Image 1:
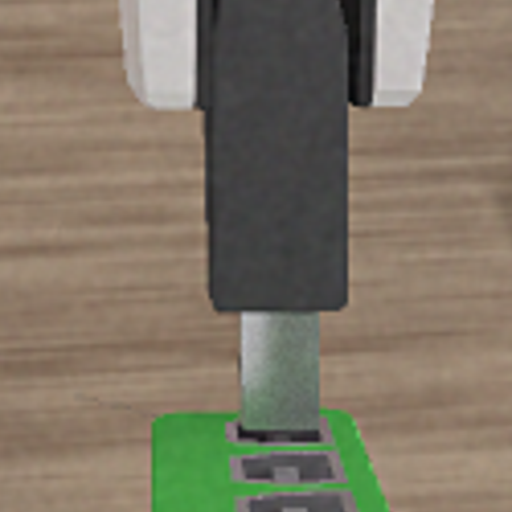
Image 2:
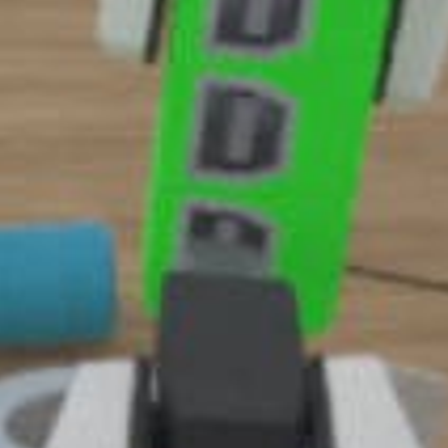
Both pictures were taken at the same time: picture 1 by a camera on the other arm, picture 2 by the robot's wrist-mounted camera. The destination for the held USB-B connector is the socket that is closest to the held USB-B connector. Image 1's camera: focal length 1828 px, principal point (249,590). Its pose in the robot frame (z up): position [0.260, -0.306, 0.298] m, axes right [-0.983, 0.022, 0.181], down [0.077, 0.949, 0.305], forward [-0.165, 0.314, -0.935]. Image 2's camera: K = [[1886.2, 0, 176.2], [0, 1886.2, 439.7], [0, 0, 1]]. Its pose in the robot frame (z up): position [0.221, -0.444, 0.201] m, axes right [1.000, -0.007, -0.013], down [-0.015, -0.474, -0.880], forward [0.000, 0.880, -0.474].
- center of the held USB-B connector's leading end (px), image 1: (277,422)
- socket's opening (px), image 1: (278,431)
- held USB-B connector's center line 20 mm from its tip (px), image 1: (275,219)
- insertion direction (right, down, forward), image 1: [0.02, 0.94, 0.34]
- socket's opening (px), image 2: (225,252)
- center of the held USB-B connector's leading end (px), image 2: (220,276)
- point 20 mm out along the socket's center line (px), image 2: (231,329)
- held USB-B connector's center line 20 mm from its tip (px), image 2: (226,354)
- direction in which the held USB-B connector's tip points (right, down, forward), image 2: [-0.01, -0.44, 0.90]
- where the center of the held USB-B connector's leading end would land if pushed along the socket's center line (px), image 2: (220,275)
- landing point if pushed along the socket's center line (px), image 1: (278,424)

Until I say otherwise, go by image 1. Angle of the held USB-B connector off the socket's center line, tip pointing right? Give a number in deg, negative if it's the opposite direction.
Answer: 0

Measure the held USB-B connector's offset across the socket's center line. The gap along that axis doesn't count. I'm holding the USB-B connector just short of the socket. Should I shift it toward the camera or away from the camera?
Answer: I should shift it toward the camera.

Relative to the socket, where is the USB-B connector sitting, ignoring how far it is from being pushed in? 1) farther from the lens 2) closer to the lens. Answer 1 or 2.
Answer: 1

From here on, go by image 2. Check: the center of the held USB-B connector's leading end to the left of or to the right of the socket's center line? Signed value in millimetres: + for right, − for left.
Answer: -0.7

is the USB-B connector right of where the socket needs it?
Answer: no
